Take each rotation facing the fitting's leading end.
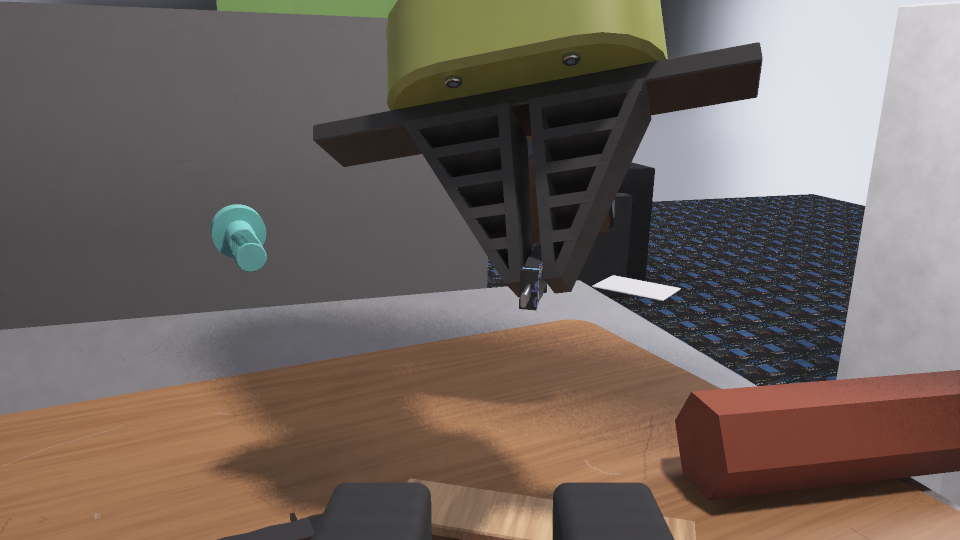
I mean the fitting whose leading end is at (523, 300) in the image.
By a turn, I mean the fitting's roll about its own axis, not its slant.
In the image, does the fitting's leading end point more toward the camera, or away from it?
toward
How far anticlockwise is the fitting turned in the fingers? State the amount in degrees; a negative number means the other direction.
-12
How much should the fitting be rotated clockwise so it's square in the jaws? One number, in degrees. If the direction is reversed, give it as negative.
-12
